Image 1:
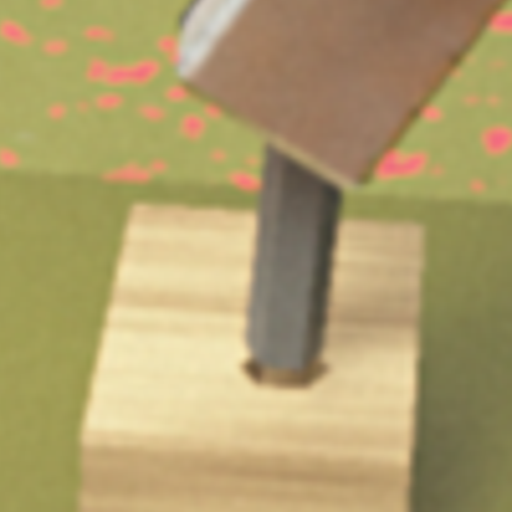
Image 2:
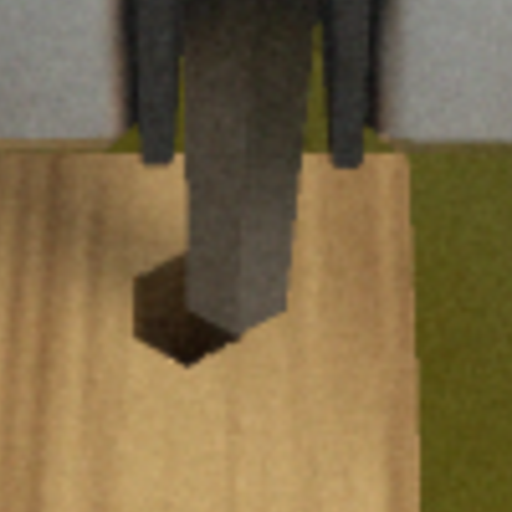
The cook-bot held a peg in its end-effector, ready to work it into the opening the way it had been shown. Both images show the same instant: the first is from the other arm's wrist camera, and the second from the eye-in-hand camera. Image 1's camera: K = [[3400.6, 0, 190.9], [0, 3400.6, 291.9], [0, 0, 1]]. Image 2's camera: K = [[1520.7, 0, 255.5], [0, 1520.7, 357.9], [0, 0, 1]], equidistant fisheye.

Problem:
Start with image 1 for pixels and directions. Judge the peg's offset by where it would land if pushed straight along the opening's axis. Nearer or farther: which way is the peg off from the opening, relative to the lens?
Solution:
Nearer
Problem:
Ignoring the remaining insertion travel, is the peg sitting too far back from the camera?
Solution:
No.
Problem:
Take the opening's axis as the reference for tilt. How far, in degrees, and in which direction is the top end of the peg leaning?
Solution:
3° to the right
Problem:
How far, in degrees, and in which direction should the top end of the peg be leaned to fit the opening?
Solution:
3° to the left
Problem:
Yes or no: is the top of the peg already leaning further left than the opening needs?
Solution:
no
